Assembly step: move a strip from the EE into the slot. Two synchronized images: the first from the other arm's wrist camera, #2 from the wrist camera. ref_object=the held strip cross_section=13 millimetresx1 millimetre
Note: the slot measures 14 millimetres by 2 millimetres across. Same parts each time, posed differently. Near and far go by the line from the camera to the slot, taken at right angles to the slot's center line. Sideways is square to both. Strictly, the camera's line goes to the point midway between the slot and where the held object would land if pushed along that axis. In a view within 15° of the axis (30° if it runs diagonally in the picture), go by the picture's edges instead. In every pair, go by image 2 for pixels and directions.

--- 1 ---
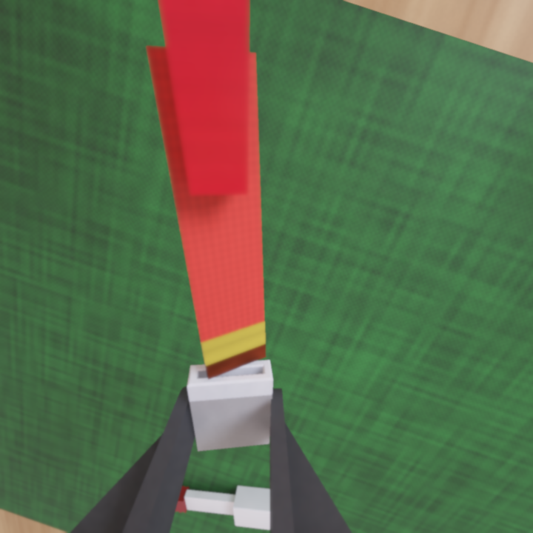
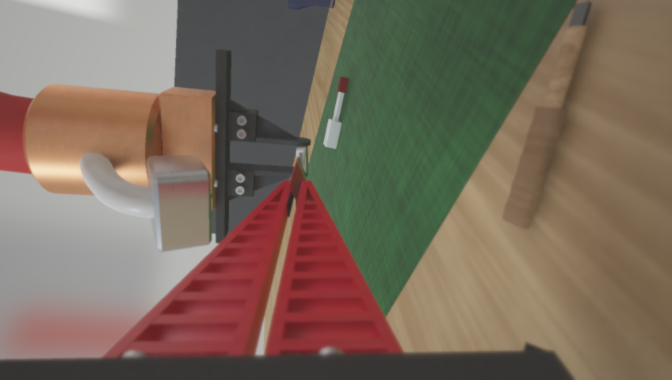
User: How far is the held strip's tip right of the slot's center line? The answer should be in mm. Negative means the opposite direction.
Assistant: +0.8
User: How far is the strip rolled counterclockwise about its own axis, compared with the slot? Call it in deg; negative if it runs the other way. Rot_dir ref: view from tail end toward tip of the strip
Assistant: +19.7
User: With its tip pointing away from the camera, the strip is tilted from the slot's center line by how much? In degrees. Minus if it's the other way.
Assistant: +2.9
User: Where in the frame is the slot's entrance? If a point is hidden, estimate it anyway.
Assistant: (301, 163)
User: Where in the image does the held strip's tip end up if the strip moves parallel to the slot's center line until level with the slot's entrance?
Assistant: (302, 165)

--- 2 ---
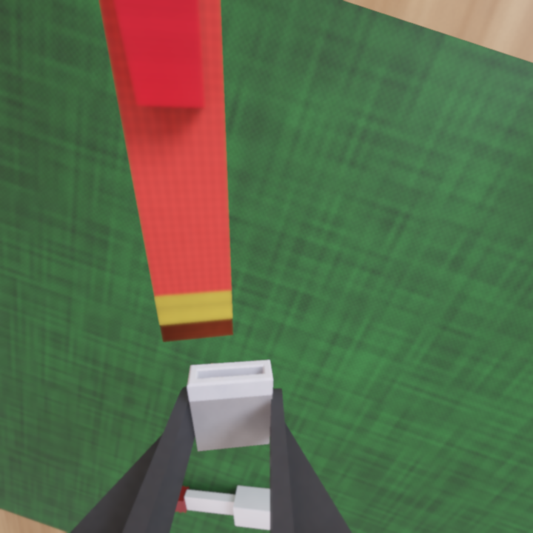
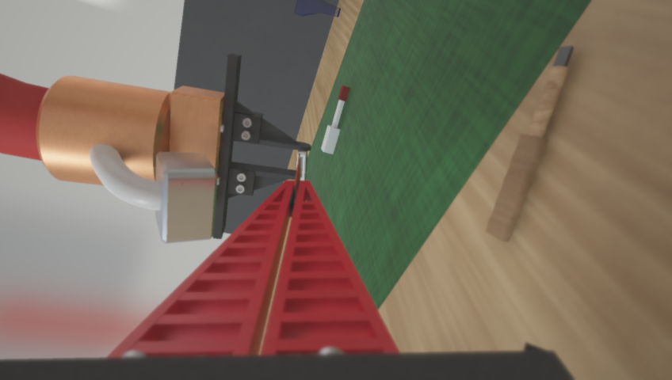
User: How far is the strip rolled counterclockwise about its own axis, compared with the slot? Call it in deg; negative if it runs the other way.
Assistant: +4.0
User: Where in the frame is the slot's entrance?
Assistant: (301, 167)
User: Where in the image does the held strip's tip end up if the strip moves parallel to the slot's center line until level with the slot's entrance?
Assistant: (301, 158)

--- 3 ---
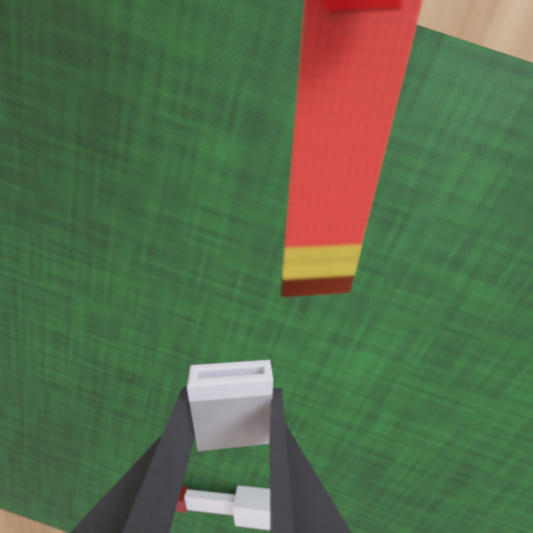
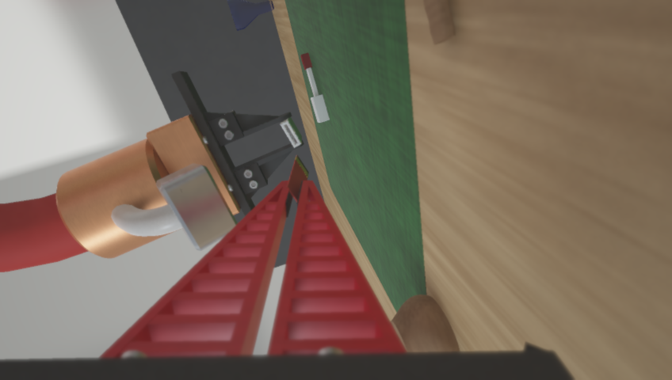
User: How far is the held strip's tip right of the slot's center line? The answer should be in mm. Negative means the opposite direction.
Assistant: +7.3
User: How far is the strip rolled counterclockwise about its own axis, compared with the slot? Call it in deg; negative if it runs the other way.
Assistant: +2.2
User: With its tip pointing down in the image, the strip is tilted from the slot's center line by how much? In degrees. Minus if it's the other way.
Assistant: -1.7
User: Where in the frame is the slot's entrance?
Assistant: (290, 134)
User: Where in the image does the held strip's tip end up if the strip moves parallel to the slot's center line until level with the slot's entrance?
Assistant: (302, 155)

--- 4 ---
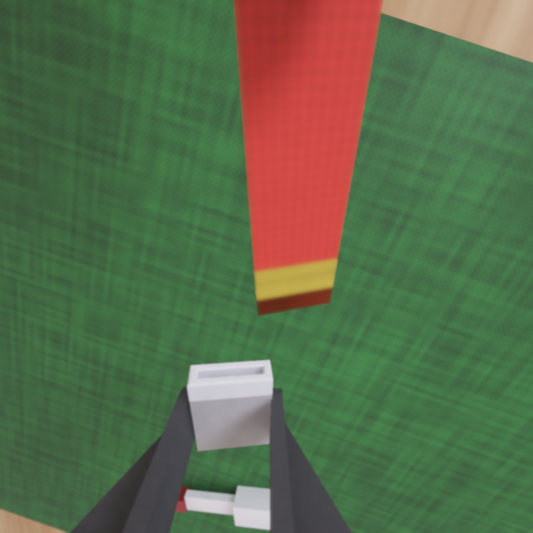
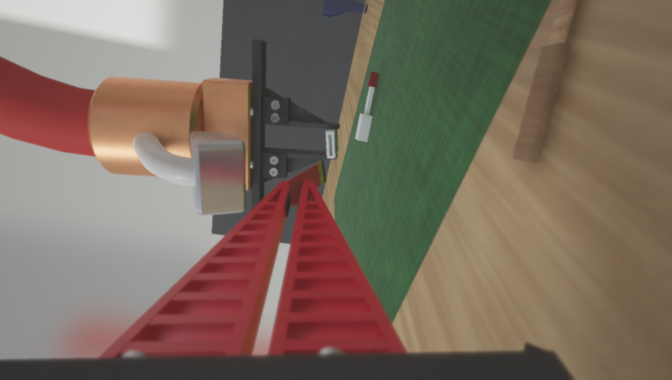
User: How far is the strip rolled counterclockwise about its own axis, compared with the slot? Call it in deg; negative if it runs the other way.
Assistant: +5.4
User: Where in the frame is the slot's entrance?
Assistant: (330, 145)
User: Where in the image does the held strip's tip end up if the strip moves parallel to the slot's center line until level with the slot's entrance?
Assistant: (327, 162)

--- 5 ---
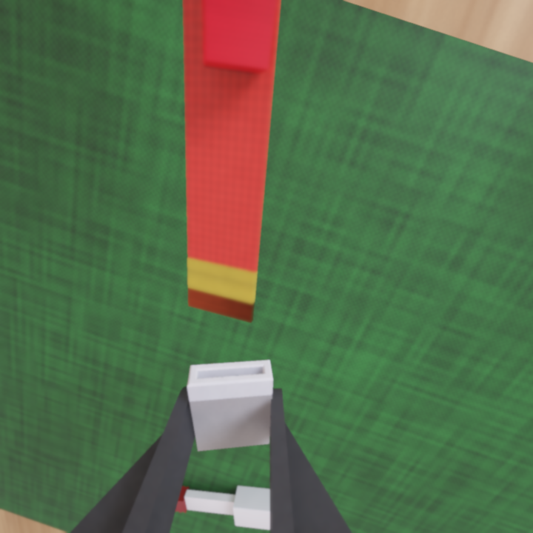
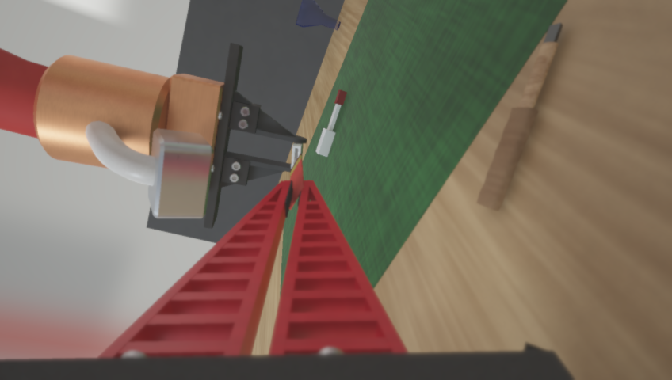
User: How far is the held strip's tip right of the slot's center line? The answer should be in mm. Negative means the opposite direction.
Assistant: +1.2
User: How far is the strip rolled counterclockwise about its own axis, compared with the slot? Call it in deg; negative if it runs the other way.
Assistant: -24.7
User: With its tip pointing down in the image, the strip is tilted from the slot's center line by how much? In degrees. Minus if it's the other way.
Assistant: -4.9
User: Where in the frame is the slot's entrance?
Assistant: (296, 158)
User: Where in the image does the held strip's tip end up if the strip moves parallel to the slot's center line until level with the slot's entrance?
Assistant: (297, 156)
